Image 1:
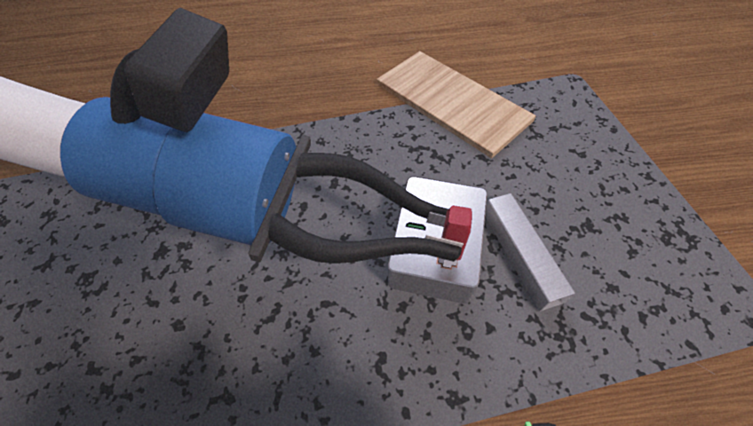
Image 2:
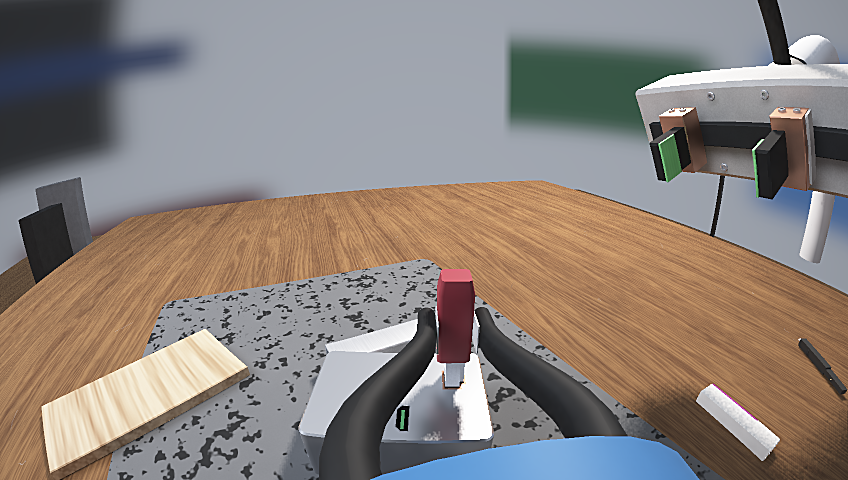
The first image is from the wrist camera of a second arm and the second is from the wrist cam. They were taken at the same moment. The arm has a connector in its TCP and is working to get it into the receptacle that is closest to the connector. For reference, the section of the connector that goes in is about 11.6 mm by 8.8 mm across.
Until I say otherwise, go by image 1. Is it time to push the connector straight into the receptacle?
Yes. It's lined up and straight, so push it straight in.
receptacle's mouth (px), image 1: (447, 259)
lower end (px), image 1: (447, 259)
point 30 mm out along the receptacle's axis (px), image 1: (453, 237)
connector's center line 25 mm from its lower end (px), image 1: (453, 241)
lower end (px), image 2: (451, 378)
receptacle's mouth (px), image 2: (451, 379)
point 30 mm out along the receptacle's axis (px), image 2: (454, 327)
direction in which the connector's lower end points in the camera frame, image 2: [0.00, 0.95, 0.33]
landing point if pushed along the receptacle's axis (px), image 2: (451, 379)
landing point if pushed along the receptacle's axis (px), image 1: (447, 259)
